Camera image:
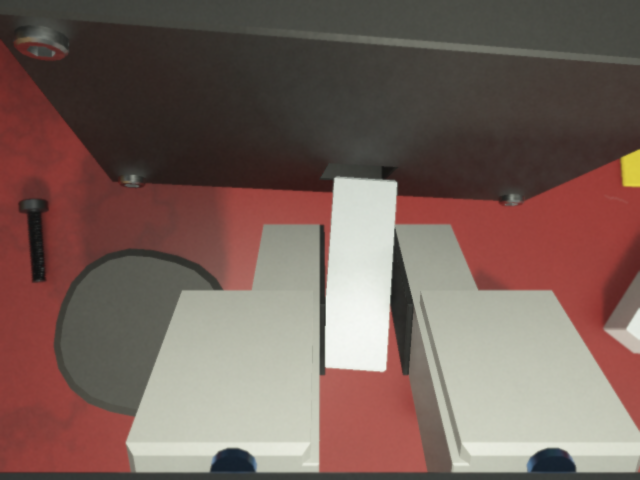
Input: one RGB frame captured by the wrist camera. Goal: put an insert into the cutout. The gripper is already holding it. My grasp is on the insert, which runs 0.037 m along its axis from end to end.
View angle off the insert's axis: 78.4 degrees
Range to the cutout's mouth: 13.5 cm

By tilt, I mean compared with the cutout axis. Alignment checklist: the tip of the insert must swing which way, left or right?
left

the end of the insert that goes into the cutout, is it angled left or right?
right

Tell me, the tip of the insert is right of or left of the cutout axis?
Right

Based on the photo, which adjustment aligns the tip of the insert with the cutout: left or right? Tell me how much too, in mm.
1 mm left
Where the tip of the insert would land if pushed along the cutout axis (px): [363, 176]
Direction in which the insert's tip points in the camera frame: [0.07, -0.99, 0.11]

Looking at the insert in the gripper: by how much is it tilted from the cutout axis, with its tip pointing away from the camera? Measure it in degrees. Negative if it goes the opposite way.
-1.4
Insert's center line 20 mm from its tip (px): [357, 280]

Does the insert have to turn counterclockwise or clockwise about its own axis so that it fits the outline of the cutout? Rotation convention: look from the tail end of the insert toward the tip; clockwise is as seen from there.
Clockwise

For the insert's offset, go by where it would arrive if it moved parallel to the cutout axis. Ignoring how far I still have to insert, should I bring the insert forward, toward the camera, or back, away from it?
I should bring it forward.

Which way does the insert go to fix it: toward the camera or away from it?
Toward the camera, 3 mm.
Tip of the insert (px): [363, 184]
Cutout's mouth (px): [356, 173]

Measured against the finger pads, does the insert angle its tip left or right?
Right
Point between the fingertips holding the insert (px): [356, 255]
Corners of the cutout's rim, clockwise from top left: [329, 163], [396, 167], [381, 182], [320, 179]

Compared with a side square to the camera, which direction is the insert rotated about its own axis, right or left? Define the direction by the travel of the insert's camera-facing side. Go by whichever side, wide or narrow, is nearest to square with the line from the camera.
Right
